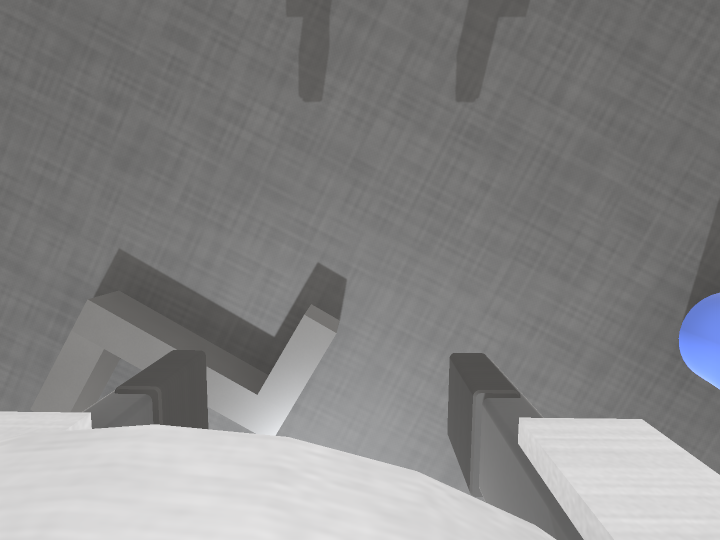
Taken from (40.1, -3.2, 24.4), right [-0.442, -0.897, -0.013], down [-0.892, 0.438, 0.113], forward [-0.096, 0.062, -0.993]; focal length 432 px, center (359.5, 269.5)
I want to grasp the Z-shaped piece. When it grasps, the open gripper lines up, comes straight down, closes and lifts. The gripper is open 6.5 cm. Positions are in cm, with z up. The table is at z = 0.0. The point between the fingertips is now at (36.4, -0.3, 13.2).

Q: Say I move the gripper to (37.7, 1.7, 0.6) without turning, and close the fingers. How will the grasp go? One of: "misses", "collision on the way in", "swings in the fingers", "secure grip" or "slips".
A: slips
